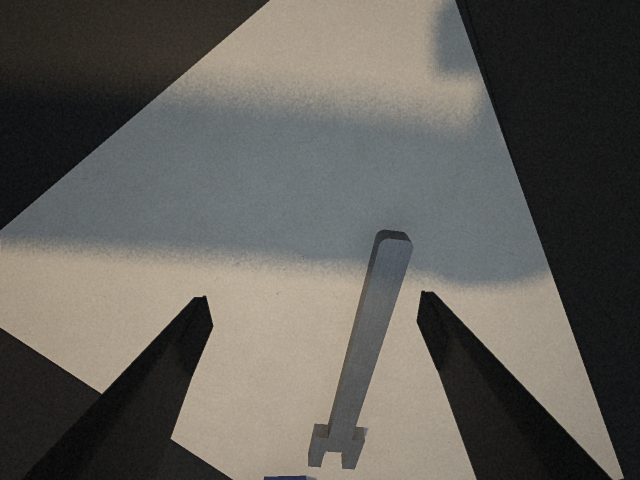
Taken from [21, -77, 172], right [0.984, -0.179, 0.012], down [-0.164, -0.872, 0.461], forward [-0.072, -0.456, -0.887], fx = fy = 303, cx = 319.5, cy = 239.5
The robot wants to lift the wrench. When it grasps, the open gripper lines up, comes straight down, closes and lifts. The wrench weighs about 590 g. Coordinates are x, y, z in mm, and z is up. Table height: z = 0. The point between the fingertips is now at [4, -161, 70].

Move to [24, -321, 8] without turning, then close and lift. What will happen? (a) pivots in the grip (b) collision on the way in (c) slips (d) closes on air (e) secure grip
e

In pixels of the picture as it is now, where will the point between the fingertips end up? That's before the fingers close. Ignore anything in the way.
[373, 402]

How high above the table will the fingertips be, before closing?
8 mm
